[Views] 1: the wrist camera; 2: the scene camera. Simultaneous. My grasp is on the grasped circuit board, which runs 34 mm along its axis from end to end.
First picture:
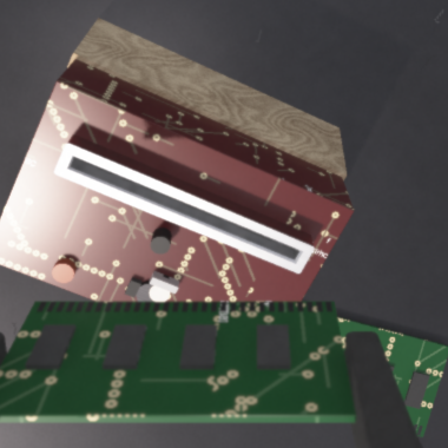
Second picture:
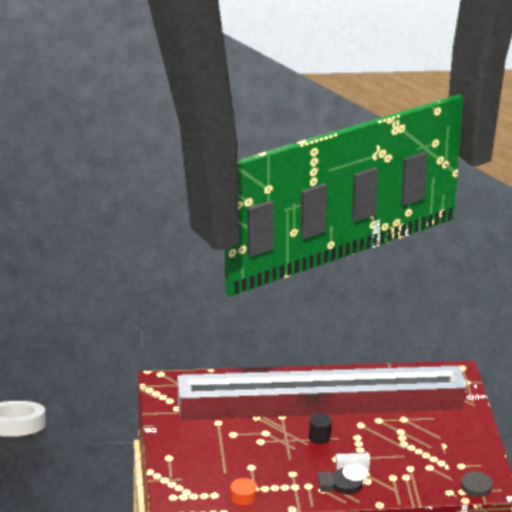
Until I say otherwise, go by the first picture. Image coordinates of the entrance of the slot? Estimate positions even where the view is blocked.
[188, 211]
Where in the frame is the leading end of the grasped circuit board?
[184, 303]
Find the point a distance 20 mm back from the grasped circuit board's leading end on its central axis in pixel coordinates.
[174, 365]
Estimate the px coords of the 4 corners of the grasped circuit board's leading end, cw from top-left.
[40, 300], [329, 300], [328, 307], [41, 307]
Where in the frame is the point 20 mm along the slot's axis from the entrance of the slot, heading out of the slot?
[183, 249]
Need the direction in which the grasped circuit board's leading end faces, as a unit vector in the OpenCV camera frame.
[0.00, -0.32, 0.95]
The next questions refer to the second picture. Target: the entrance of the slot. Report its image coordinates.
[323, 381]
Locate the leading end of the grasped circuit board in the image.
[344, 255]
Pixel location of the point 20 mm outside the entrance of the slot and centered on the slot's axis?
[328, 315]
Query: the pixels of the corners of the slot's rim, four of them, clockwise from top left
[190, 382], [450, 373], [452, 380], [191, 389]
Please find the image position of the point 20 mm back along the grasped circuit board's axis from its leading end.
[346, 182]
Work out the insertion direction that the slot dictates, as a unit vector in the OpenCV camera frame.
[-0.12, 0.80, 0.59]
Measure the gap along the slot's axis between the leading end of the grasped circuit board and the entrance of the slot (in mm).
38.3
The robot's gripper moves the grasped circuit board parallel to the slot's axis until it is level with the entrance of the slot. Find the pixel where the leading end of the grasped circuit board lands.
[334, 385]
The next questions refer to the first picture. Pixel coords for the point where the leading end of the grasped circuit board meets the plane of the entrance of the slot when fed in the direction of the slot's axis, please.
[193, 220]
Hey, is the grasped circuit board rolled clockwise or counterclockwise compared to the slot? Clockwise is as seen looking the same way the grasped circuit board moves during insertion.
counterclockwise
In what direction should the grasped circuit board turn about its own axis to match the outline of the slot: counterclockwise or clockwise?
clockwise
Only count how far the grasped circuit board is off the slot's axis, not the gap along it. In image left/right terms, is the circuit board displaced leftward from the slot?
No
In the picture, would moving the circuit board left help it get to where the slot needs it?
Yes
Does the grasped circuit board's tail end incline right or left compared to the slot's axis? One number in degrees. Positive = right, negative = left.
-2
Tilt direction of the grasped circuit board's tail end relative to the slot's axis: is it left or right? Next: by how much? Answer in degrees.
2° left
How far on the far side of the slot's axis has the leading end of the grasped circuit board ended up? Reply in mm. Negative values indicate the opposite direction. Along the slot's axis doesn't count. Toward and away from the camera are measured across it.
2.4
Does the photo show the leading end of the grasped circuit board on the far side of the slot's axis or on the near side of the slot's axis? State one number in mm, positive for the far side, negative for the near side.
2.4
